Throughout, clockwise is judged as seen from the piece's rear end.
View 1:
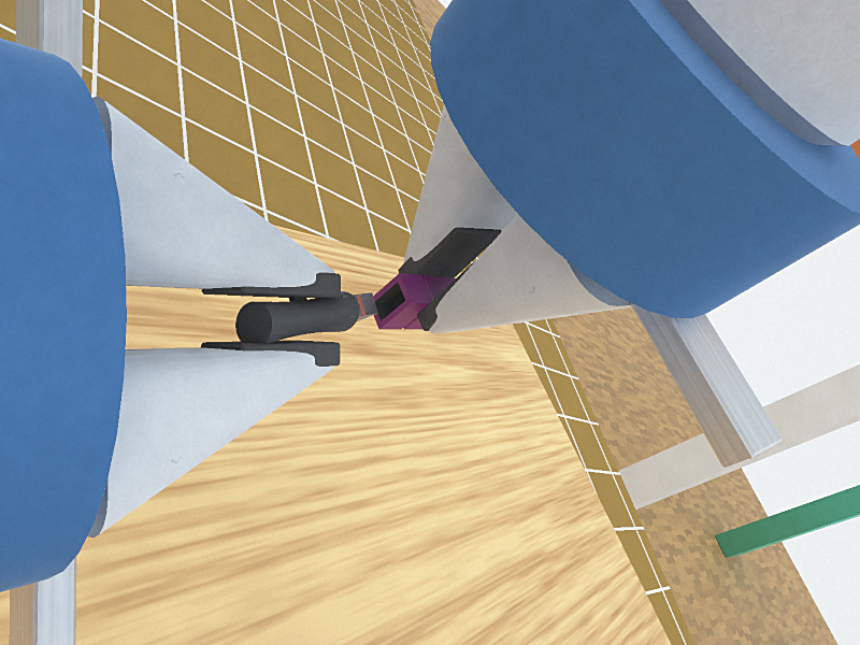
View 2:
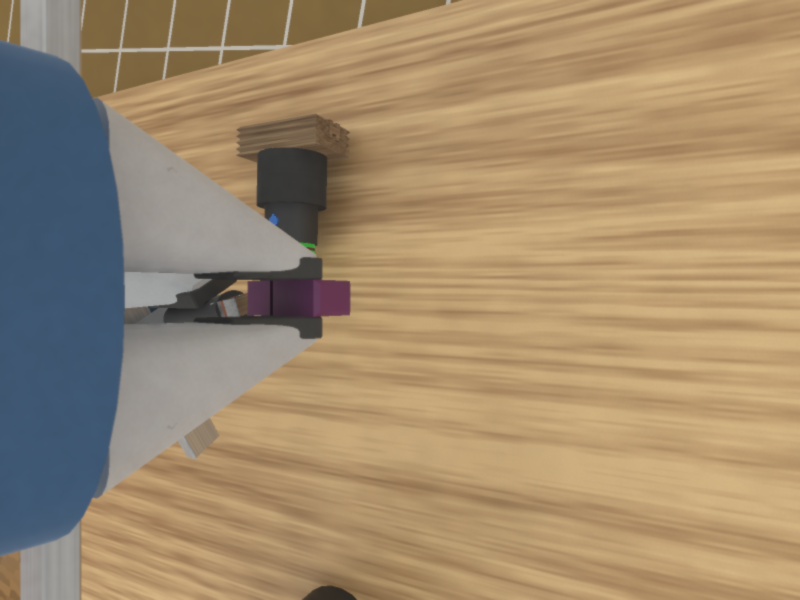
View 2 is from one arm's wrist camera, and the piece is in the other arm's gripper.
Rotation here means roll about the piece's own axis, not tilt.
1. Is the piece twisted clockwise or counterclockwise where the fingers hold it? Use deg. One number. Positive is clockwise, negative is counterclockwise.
-17
